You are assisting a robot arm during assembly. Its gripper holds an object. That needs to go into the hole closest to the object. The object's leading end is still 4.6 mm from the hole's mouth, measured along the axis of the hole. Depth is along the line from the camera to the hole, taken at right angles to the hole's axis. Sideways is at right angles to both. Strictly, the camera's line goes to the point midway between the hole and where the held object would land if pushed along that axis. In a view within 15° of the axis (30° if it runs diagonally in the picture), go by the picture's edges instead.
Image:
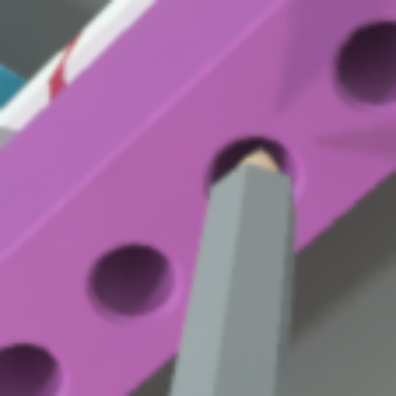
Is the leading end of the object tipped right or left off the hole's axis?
Right

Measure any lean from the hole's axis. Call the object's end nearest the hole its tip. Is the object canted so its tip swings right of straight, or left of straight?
Right

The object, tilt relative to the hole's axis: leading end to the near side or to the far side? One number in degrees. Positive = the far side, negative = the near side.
7

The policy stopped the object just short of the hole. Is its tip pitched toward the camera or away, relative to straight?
Its tip is pitched away from the camera.

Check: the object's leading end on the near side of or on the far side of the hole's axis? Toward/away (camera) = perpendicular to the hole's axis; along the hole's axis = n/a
Near side

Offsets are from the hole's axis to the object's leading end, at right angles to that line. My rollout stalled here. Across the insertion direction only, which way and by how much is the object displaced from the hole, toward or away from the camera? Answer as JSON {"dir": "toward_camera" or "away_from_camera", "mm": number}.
{"dir": "toward_camera", "mm": 5}

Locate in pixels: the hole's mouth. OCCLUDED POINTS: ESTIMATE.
(254, 179)

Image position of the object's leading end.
(260, 153)

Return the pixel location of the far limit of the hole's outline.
(268, 214)

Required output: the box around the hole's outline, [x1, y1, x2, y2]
[211, 140, 298, 217]

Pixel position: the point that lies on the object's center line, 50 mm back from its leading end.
(233, 362)

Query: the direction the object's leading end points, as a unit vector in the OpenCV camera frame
[0.26, -0.41, 0.87]

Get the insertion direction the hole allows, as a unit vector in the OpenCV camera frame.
[0.05, -0.46, 0.89]

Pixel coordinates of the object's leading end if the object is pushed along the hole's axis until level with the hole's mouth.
(254, 137)

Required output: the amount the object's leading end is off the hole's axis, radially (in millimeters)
5 mm
